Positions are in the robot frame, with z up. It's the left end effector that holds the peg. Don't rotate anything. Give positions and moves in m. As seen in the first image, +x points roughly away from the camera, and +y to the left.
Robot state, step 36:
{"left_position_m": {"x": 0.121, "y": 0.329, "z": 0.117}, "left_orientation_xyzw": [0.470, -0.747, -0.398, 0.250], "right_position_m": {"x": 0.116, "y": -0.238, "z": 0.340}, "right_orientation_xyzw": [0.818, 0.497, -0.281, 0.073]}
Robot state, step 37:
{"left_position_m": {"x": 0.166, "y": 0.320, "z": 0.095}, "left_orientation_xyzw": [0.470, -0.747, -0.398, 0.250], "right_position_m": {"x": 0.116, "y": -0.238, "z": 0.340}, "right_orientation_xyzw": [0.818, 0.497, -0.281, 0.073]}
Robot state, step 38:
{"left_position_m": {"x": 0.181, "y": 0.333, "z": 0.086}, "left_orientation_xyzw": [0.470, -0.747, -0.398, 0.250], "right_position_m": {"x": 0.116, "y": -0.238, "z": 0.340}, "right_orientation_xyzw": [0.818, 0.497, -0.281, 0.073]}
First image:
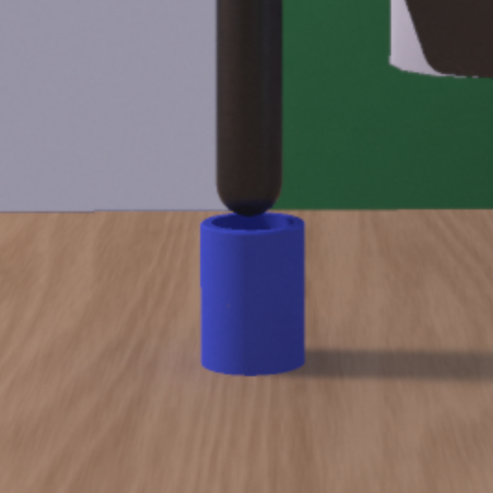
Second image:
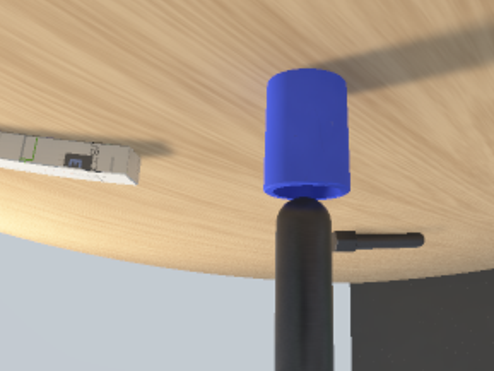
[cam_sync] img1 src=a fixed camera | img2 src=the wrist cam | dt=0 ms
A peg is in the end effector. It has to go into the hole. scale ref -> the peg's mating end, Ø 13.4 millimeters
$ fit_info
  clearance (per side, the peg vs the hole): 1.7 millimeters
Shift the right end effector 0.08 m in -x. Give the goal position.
{"x": 0.036, "y": -0.238, "z": 0.340}
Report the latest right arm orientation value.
[0.818, 0.497, -0.281, 0.073]
